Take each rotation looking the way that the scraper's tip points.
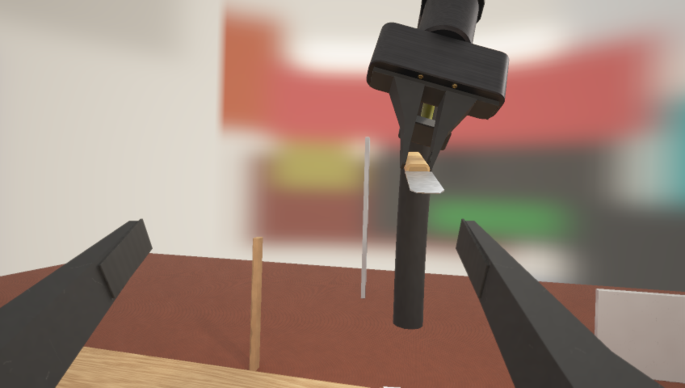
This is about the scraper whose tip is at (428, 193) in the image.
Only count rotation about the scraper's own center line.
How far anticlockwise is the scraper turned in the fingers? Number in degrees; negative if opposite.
-15.4

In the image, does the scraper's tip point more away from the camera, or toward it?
Toward

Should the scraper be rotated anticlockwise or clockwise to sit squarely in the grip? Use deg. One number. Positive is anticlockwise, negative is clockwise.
15.4
